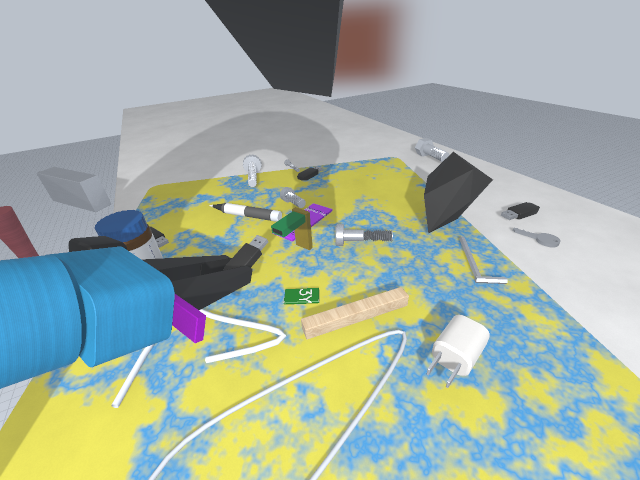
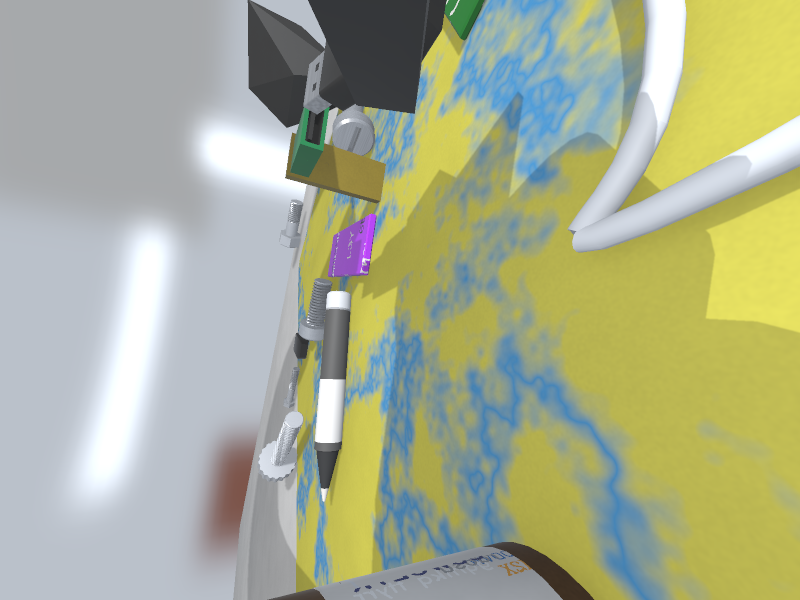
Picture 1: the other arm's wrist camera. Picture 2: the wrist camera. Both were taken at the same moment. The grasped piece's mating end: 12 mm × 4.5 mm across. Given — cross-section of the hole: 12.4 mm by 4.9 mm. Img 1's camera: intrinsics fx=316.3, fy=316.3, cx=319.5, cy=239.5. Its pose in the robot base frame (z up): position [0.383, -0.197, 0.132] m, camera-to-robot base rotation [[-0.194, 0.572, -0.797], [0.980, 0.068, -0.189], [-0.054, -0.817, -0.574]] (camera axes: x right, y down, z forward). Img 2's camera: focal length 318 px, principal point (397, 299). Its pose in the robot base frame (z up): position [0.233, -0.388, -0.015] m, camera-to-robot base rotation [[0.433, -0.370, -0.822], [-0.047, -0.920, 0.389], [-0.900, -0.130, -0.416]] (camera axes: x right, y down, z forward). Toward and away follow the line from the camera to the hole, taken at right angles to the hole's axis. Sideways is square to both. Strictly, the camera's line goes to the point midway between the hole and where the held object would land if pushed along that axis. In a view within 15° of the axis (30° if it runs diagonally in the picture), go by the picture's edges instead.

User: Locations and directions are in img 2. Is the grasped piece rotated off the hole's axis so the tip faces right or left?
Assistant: left
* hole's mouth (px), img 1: (277, 231)
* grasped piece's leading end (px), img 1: (262, 238)
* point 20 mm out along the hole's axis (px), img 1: (261, 242)
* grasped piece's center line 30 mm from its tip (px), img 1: (240, 264)
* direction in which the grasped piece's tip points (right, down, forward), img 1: [0.55, -0.72, 0.42]
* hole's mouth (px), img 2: (314, 125)
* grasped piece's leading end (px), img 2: (313, 90)
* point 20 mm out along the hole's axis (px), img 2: (327, 94)
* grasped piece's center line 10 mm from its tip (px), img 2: (331, 75)
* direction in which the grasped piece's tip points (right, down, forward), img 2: [-0.68, -0.10, 0.73]
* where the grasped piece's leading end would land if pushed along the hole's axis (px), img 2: (303, 119)
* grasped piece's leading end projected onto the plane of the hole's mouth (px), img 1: (277, 228)
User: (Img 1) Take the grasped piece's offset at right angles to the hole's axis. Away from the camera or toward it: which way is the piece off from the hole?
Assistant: toward
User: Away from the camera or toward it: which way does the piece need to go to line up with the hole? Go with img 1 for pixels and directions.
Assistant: away
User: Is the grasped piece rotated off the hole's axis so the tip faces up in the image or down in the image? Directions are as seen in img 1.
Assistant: up
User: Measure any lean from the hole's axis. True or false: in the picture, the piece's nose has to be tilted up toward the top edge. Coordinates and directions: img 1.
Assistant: False
